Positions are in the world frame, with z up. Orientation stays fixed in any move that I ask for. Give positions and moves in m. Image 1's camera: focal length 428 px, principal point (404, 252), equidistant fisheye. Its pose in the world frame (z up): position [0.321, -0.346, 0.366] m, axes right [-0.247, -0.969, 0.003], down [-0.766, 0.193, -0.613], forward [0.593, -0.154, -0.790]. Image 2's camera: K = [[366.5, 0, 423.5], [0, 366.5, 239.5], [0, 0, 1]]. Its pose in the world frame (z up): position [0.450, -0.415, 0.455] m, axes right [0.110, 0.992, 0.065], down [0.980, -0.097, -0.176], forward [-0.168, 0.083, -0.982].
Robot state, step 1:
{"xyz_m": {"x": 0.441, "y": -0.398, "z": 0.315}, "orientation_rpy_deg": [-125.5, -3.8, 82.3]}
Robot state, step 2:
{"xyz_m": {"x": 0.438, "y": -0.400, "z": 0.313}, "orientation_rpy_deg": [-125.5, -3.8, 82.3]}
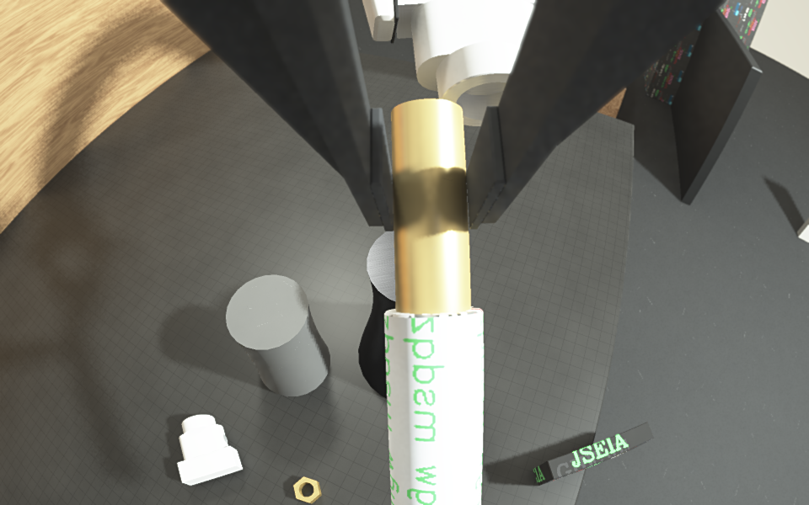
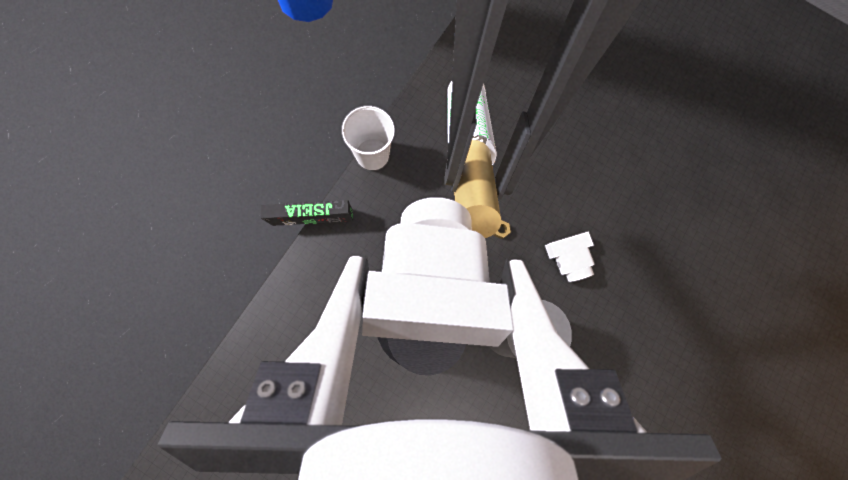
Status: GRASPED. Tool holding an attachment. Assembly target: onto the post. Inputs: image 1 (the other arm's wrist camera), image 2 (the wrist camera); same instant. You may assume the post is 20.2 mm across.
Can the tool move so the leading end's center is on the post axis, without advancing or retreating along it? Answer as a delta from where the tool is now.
{"x": 0.005, "y": 0.018, "z": -0.001}
